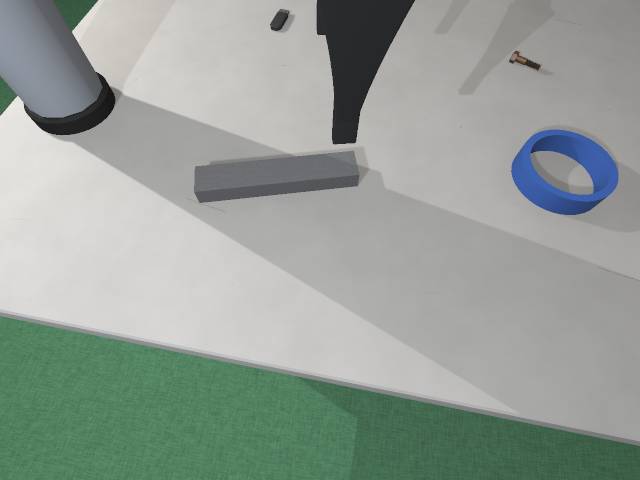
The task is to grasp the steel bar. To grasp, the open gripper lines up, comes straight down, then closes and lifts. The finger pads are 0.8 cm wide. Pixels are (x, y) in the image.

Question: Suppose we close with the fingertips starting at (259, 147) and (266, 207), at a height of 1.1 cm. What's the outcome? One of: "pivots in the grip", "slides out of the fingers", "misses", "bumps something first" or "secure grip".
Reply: secure grip
